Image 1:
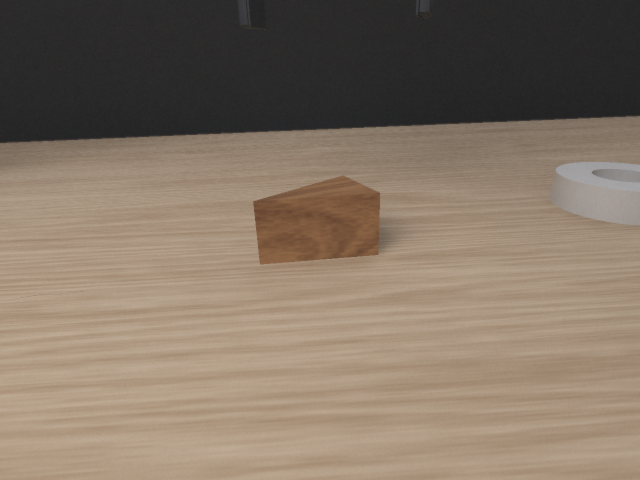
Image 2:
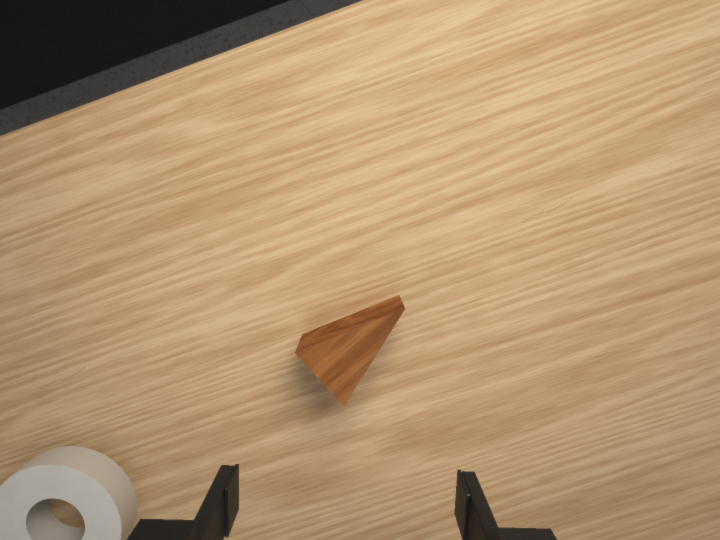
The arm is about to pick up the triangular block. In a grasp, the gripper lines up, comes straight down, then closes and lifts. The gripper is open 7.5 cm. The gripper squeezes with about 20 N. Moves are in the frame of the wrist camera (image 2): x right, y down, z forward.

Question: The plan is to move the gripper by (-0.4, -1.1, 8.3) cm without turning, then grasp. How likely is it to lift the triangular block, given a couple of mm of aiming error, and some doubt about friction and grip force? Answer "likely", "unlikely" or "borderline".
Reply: borderline

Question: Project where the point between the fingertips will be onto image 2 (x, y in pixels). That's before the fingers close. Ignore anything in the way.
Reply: (344, 393)

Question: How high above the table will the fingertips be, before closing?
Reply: 2.0 cm

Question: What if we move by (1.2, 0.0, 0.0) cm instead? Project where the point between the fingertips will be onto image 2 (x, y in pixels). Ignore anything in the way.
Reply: (381, 488)

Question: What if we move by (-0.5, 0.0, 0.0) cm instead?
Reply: (332, 488)
